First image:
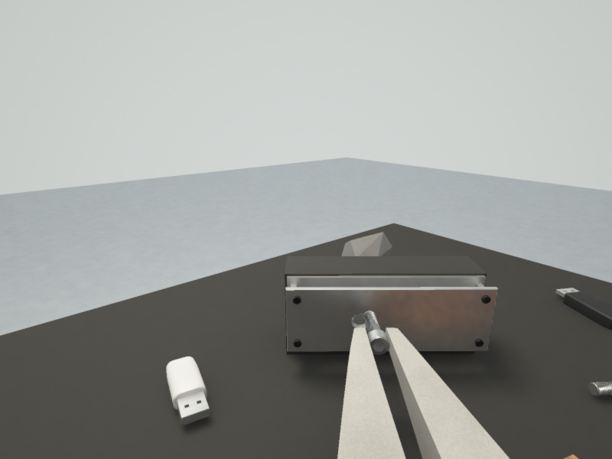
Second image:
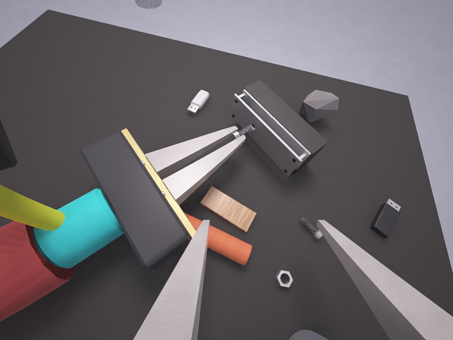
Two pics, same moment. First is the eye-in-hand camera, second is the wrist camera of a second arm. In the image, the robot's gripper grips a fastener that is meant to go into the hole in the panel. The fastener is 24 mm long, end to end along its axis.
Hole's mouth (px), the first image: (360, 321)
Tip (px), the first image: (369, 315)
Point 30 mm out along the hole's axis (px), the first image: (370, 359)
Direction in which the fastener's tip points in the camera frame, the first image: [0.00, -0.30, 0.95]
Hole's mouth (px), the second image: (252, 126)
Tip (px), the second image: (250, 127)
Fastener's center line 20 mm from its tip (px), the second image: (236, 135)
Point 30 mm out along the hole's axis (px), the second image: (232, 138)
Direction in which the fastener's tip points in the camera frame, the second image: [0.79, -0.51, 0.34]
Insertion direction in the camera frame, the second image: [0.79, -0.51, 0.34]
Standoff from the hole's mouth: 7 mm
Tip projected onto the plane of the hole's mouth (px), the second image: (255, 124)
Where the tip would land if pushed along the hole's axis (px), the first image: (367, 308)

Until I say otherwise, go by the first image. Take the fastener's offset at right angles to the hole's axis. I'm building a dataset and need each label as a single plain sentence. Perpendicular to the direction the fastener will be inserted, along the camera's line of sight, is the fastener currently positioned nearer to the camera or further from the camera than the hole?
It is positioned nearer to the camera.

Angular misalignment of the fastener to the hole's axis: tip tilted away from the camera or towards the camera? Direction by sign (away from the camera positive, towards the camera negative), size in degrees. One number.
0

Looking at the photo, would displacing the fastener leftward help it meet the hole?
Yes

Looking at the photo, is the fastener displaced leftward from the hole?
No
